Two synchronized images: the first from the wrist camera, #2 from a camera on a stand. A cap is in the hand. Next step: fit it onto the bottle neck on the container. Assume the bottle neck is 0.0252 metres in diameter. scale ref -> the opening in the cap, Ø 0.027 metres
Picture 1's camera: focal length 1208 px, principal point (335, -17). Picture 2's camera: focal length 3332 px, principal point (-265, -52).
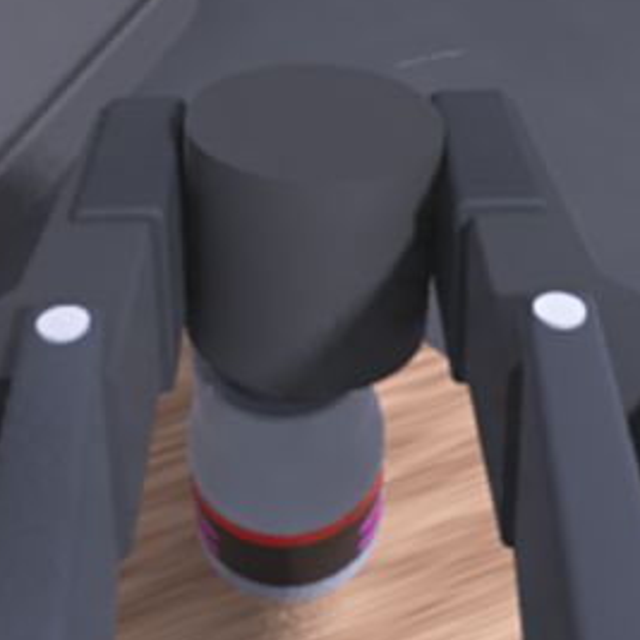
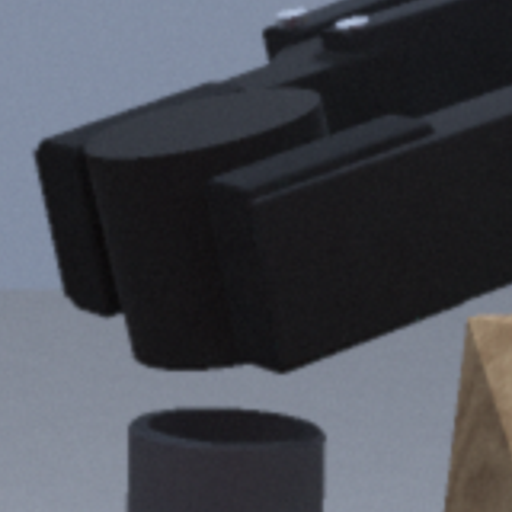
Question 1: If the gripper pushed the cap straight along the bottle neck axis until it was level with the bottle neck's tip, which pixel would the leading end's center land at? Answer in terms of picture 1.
(307, 372)

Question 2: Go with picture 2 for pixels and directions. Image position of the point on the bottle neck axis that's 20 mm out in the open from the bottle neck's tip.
(230, 273)

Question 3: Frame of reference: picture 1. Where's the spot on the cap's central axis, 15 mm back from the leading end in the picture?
(310, 215)

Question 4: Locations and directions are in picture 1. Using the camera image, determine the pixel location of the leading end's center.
(305, 316)

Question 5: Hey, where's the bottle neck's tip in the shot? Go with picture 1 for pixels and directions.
(282, 340)

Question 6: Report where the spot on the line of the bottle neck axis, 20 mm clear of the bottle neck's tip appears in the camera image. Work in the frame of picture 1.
(278, 239)

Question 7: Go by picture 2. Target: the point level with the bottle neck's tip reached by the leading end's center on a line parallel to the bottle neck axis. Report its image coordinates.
(247, 418)

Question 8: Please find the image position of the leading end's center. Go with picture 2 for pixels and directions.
(250, 331)

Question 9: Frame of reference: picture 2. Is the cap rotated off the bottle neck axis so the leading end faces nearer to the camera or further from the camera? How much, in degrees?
Further, 5°

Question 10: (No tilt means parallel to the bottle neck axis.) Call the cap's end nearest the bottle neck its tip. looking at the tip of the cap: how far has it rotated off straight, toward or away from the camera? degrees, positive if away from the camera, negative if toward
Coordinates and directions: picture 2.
+5°

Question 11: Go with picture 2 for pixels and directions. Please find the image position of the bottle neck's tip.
(226, 426)

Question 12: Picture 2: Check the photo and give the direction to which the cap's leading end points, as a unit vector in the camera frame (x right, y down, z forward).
[0.24, 0.96, 0.12]

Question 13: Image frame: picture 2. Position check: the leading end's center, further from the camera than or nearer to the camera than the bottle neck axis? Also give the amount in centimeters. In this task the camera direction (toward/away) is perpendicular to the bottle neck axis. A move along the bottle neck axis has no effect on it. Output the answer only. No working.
Further, 0.58 cm

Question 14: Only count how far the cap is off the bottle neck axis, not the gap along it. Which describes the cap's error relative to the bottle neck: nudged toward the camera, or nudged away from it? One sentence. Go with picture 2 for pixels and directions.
It's nudged away from the camera.

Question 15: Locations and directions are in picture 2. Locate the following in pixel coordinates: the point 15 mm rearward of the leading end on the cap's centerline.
(224, 222)

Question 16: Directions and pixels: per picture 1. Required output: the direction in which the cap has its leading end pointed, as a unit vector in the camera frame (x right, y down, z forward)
[-0.05, 0.94, 0.35]

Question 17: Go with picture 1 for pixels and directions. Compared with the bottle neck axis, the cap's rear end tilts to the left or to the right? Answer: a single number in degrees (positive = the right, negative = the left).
4
